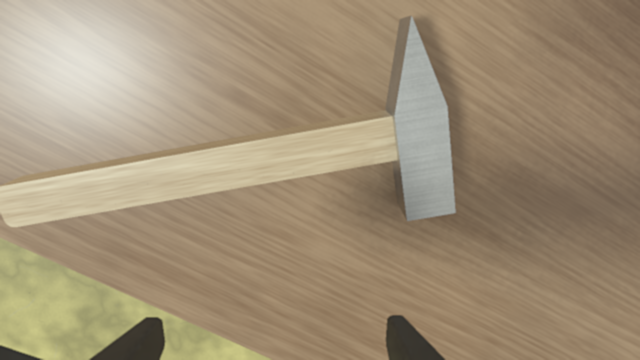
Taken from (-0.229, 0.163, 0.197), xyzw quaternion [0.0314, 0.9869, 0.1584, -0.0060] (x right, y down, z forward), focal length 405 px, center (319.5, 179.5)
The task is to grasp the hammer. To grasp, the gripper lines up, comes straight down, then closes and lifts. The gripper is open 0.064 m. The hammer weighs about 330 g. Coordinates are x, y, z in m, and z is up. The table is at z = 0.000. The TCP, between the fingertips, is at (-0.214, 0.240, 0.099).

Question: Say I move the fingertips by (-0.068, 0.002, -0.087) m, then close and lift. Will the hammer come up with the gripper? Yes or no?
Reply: Yes
